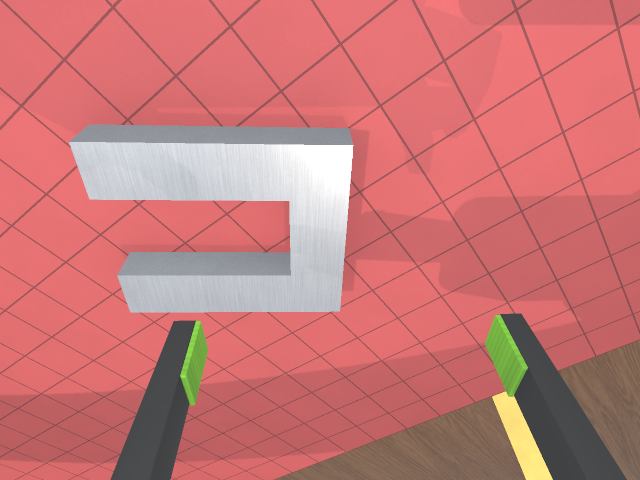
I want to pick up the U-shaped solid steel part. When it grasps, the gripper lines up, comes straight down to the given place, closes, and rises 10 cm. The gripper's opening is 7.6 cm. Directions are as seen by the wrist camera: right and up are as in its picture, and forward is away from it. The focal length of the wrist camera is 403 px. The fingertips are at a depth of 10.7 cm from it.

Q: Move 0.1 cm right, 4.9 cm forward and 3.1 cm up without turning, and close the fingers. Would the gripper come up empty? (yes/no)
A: no

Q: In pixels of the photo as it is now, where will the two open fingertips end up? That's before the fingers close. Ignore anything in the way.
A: (244, 226) and (440, 223)

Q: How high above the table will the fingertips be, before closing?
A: 0.8 cm

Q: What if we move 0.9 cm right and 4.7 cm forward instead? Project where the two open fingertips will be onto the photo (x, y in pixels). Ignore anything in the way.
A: (262, 306) and (461, 302)

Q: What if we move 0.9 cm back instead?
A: (193, 344) and (505, 337)

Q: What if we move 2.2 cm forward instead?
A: (224, 318) and (460, 313)

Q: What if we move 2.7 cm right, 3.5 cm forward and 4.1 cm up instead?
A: (309, 194) and (523, 191)

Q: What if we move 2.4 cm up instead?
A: (205, 244) and (489, 240)

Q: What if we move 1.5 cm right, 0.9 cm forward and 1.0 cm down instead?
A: (267, 361) and (527, 355)
